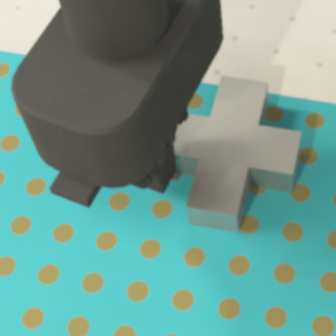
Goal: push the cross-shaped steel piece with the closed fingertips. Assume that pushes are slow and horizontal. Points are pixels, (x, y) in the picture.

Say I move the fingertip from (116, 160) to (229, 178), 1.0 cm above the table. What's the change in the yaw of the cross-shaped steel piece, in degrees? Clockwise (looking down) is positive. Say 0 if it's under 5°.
-27
